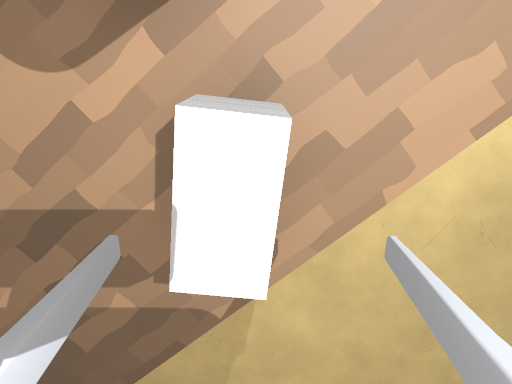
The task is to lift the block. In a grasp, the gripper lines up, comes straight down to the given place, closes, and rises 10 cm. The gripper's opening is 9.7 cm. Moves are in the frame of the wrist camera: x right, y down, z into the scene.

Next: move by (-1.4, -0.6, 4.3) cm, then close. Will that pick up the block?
No.

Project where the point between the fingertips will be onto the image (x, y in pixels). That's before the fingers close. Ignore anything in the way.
(223, 219)

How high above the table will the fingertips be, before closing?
6.9 cm
